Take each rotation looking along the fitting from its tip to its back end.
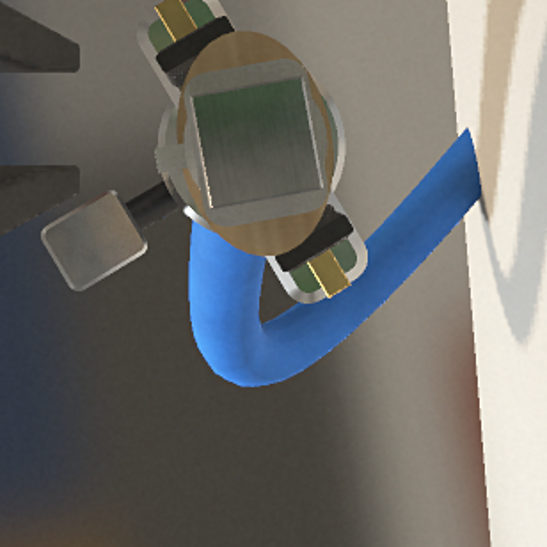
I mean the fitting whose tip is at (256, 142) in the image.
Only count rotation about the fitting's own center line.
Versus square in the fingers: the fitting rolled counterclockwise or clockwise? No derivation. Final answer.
Clockwise

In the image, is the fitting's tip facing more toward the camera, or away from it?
Toward
